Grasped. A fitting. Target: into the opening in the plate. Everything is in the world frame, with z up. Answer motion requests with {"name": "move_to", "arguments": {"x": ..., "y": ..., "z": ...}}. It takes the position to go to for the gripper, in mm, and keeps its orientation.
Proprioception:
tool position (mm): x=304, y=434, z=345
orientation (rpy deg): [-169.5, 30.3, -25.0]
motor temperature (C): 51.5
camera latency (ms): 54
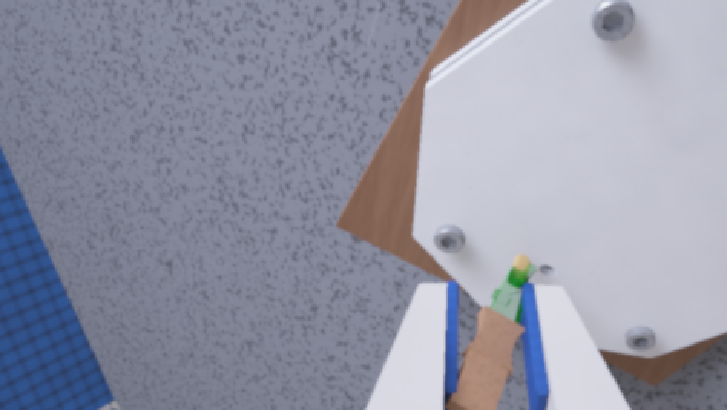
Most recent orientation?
[-169.5, 30.3, -25.0]
